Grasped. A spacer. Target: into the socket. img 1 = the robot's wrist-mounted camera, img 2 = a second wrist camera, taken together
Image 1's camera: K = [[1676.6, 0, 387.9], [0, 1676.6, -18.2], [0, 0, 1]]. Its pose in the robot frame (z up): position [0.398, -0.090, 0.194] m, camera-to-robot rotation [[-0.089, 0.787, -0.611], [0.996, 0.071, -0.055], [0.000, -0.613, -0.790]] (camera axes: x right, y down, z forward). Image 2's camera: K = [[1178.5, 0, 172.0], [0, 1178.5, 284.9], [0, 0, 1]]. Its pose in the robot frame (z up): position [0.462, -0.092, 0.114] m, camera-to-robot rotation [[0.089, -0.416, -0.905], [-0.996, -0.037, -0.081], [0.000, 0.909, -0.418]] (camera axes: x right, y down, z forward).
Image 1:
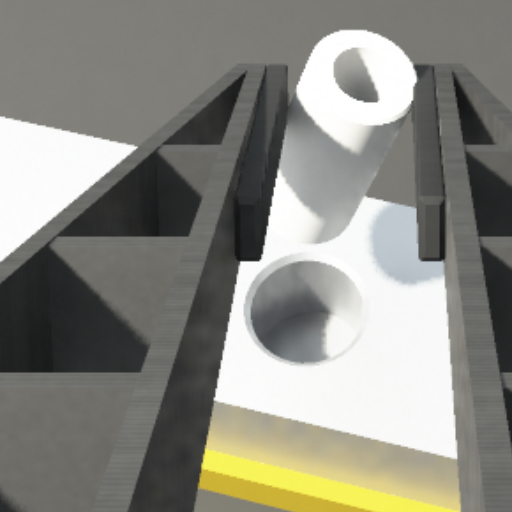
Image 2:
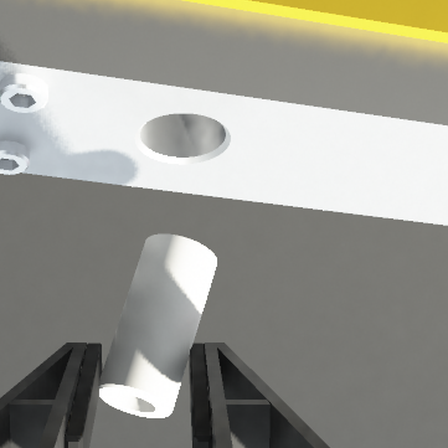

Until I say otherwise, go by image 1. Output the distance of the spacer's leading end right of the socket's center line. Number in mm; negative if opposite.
+0.7
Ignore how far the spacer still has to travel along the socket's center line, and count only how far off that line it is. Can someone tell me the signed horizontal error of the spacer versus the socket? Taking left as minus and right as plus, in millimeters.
+0.7 mm
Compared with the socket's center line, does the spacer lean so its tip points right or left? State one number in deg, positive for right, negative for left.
-16.0
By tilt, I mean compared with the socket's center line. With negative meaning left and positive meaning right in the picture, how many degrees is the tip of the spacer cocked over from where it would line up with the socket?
-16.0°
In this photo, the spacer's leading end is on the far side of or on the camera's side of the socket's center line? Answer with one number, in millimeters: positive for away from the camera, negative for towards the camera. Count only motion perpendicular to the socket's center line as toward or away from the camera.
+4.4
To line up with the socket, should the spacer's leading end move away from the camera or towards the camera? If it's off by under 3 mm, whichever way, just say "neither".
towards
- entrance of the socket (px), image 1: [306, 307]
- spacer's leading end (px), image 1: [304, 198]
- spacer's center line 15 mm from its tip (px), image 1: [340, 124]
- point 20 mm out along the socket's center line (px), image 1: [299, 219]
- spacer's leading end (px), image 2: [181, 253]
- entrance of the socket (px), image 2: [182, 139]
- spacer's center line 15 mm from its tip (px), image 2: [151, 345]
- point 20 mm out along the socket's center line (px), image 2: [183, 260]
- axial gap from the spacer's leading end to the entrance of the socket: 16.6 mm
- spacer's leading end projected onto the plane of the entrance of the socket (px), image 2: [180, 155]
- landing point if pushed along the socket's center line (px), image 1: [310, 272]
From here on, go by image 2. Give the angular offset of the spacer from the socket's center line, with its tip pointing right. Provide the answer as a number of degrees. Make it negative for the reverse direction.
+16.1
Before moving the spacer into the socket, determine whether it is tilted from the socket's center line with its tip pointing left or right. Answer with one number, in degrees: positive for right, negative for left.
+16.1
